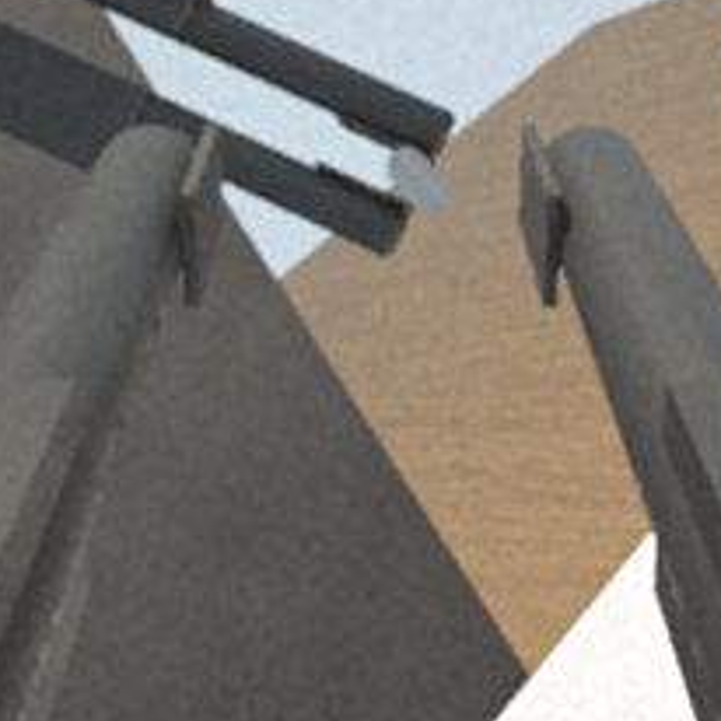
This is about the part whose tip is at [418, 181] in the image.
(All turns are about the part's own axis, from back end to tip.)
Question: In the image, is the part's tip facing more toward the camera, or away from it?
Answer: Toward
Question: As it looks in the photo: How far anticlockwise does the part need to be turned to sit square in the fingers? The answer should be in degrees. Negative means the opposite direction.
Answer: 23.0
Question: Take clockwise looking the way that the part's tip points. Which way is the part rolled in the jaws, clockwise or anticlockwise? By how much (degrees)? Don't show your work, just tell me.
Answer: 23.0° anticlockwise
